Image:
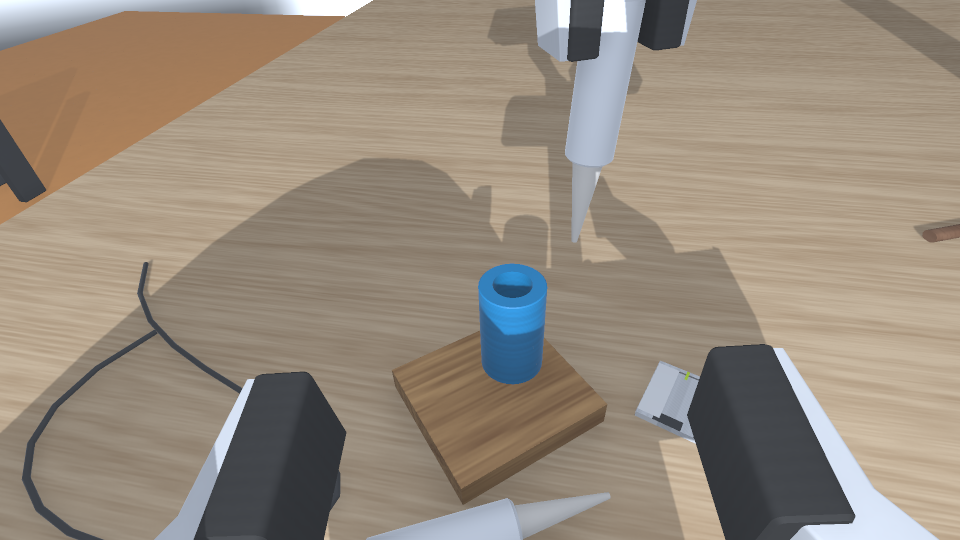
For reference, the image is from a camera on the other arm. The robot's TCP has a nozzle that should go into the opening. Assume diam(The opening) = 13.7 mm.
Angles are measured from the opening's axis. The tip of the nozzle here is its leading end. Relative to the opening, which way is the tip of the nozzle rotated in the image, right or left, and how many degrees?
Left, 3 degrees
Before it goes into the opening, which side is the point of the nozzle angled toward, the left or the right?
It's angled toward the left.
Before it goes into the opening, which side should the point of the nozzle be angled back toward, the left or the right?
It should be angled back toward the right.
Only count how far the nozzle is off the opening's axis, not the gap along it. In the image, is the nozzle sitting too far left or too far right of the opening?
Right
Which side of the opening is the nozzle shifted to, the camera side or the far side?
The far side, 10 mm.
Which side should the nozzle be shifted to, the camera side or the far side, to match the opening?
The camera side, 10 mm.
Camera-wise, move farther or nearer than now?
Nearer
